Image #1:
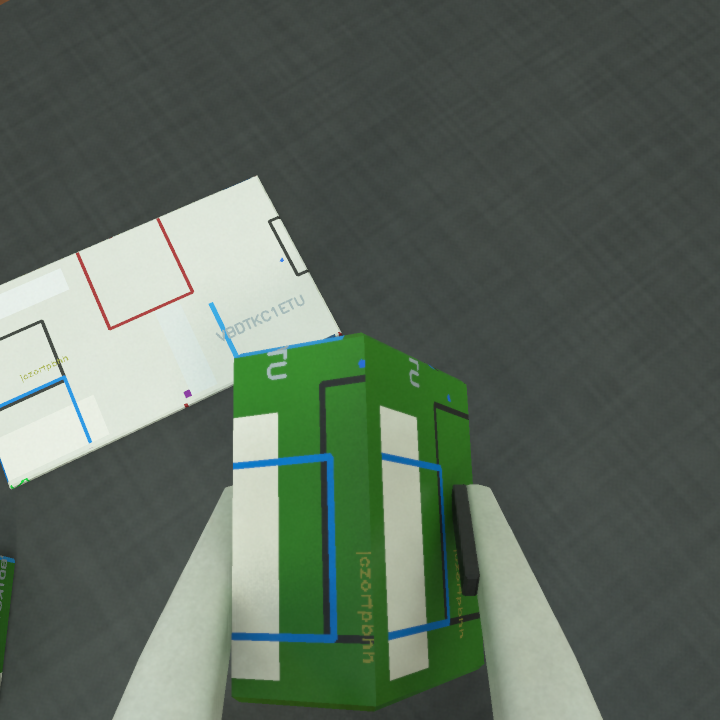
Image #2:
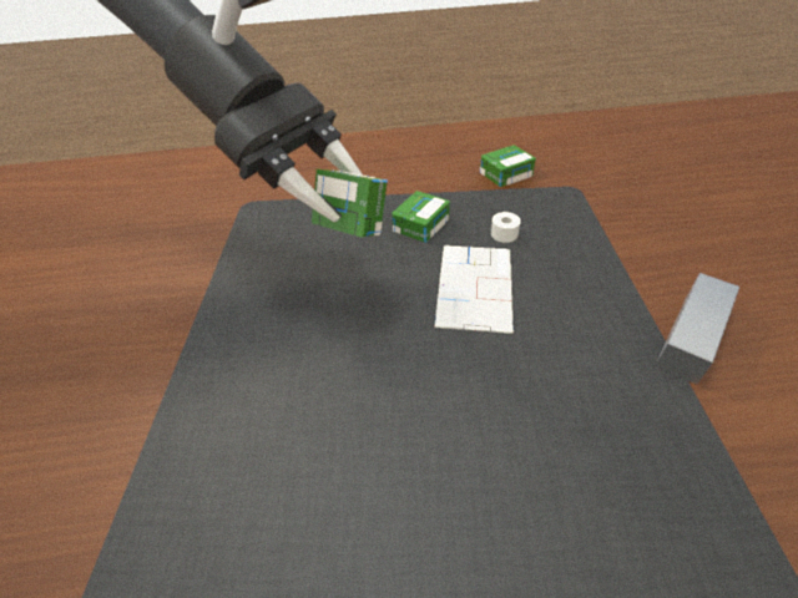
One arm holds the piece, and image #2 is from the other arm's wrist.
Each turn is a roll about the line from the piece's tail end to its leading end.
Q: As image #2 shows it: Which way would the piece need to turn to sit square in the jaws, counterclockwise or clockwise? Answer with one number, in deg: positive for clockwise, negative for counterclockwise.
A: -28.3
